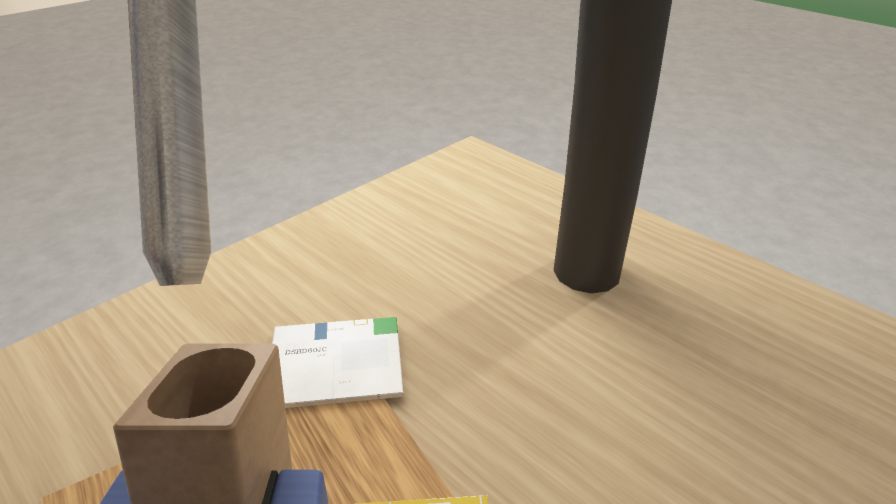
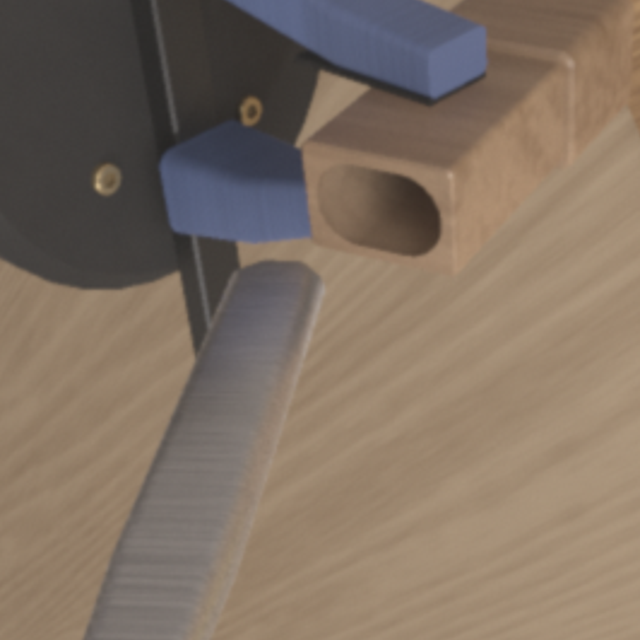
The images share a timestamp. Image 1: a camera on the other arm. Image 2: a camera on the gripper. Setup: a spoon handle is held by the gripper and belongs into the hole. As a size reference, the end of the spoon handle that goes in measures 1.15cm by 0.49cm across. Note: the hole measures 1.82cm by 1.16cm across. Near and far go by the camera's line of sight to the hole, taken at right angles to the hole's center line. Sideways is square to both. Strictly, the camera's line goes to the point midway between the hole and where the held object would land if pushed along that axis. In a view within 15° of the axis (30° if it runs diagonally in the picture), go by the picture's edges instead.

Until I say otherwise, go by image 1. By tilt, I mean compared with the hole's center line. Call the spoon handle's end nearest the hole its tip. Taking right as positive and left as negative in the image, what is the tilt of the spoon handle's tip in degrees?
-6°
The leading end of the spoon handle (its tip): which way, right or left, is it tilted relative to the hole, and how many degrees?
Left, 6°
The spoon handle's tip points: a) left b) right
a
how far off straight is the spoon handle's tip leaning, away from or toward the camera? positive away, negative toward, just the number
-21°
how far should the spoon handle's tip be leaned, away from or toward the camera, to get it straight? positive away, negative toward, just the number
+21°
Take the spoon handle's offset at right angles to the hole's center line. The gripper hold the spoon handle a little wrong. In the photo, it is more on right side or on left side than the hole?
Left side
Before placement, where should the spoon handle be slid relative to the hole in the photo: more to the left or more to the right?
It should be slid more to the right.
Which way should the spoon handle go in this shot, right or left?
It should go right.
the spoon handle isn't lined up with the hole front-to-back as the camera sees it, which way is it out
forward, toward the camera
